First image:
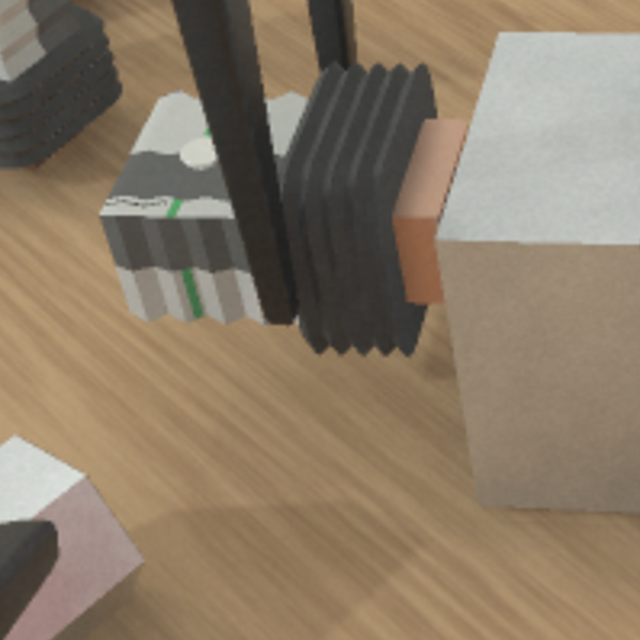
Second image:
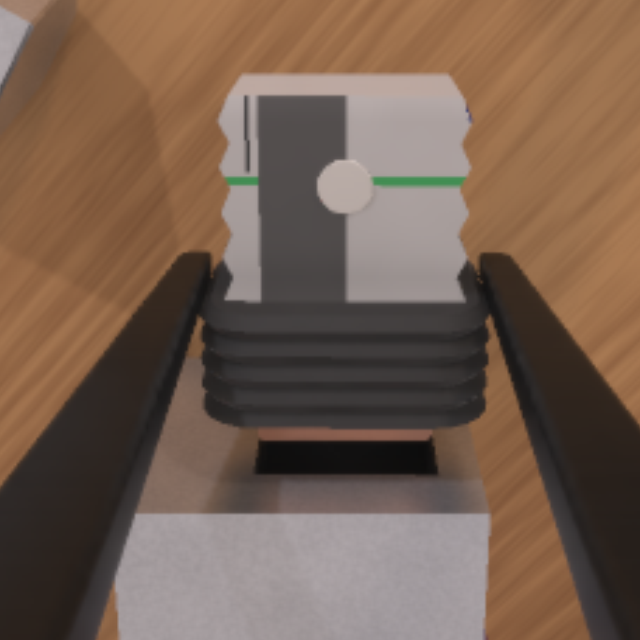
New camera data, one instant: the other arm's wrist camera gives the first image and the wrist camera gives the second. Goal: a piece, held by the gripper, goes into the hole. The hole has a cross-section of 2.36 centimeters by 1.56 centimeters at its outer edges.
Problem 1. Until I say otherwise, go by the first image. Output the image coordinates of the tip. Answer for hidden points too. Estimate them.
(460, 210)
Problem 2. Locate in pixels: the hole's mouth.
(491, 210)
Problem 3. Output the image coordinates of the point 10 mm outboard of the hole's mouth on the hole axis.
(421, 209)
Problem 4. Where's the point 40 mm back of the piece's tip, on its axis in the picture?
(184, 205)
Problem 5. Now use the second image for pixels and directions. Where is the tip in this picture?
(344, 415)
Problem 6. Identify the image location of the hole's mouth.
(346, 443)
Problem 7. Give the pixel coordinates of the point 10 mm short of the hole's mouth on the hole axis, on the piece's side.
(346, 378)
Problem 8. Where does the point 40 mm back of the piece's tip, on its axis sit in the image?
(345, 130)
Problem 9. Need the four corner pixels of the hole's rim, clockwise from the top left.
(265, 417), (426, 417), (435, 473), (256, 472)
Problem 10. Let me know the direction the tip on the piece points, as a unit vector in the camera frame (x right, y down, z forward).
[0.00, 0.96, 0.29]
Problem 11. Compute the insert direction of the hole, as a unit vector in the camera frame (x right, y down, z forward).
[0.00, 0.96, 0.30]
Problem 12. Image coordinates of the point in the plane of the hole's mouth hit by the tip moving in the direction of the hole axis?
(344, 444)
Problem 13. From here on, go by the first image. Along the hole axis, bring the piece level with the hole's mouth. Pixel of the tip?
(490, 211)
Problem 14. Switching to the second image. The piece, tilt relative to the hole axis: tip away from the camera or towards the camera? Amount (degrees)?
0 degrees
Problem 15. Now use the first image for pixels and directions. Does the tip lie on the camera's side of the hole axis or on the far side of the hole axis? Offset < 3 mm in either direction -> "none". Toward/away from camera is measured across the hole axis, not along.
none
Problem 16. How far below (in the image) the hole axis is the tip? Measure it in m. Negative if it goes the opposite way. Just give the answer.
0.0001
